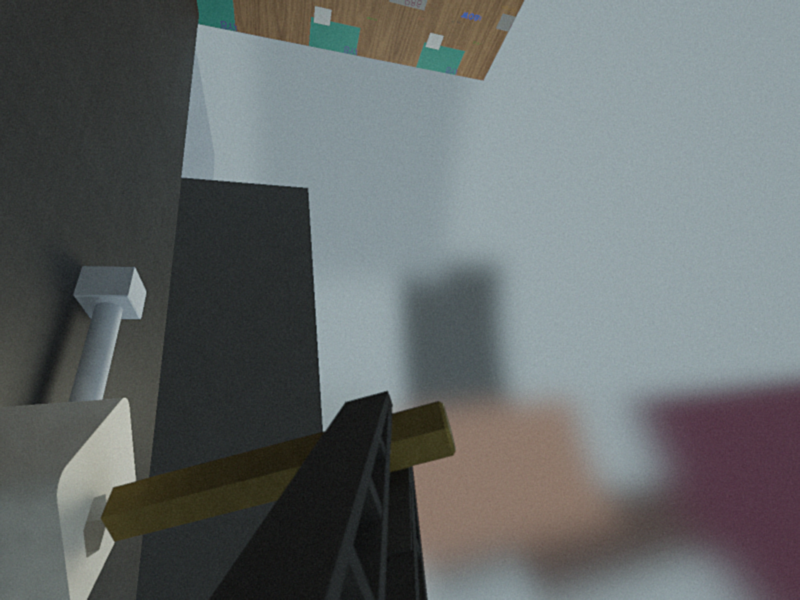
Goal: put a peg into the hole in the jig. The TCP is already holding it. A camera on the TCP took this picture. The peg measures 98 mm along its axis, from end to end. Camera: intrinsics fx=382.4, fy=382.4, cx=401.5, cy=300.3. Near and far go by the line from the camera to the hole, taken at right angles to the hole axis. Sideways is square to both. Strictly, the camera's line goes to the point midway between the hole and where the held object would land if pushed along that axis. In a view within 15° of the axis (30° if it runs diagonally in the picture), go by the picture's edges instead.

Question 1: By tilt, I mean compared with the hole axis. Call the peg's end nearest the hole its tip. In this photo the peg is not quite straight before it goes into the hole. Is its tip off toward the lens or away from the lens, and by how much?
Away from the lens, 27°
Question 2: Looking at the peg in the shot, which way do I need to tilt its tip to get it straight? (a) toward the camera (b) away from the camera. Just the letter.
a
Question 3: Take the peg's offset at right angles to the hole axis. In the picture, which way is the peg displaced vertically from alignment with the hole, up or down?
Up
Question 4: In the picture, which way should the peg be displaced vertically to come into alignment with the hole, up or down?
Down
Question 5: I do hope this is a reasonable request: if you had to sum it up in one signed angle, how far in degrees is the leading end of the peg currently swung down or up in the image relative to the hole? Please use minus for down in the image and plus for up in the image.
-5°
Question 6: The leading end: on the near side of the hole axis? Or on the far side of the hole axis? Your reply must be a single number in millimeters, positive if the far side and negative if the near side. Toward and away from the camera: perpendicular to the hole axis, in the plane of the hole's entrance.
3.1
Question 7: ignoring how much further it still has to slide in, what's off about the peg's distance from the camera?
it's too far
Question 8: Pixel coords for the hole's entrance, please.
(96, 524)
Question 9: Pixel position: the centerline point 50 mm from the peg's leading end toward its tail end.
(283, 469)
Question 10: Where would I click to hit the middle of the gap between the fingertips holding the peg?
(379, 434)
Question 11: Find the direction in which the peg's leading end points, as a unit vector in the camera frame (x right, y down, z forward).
[-0.96, 0.27, 0.07]
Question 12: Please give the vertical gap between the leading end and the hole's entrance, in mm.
4.9 mm
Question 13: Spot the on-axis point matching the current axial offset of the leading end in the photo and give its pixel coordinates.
(117, 520)
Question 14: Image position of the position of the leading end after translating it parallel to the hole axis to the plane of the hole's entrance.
(102, 514)
